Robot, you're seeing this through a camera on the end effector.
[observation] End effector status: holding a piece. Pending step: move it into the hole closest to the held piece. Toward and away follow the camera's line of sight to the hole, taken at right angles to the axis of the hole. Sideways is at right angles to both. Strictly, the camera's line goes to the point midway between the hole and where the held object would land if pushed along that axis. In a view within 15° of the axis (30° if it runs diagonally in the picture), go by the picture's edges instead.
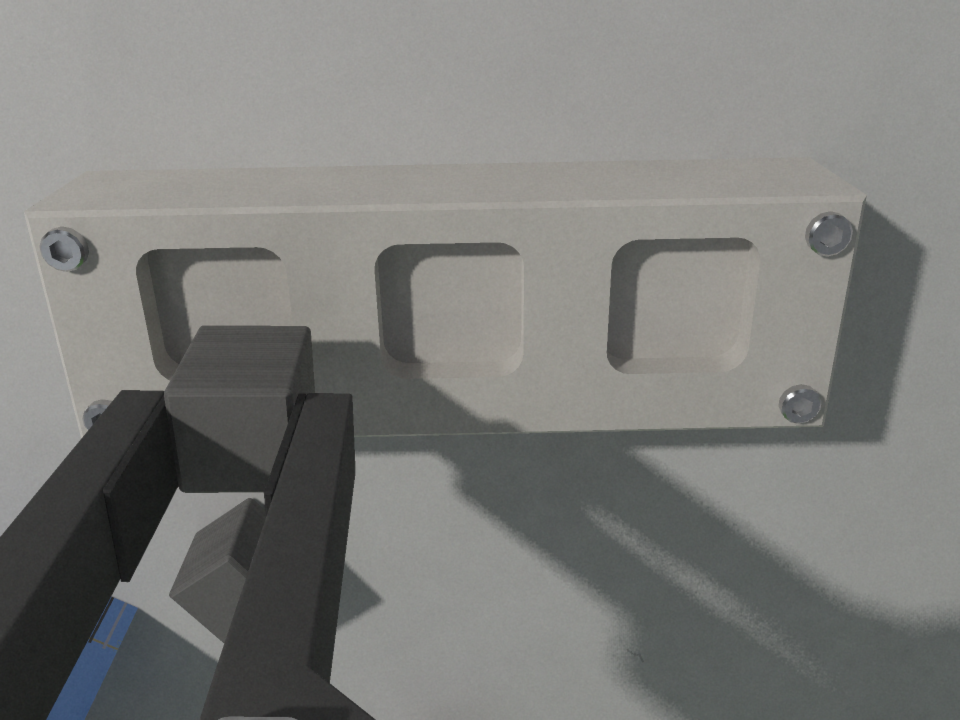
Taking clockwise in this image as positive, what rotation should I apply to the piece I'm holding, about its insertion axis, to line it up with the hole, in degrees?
-2.4°
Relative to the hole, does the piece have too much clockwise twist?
Yes.
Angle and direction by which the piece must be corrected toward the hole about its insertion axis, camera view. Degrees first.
2.4° counterclockwise
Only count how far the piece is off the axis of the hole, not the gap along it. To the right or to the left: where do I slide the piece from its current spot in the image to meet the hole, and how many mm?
To the left, 9 mm
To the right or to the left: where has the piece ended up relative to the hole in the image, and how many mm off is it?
To the right, 9 mm
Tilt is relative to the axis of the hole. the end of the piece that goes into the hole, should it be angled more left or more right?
right
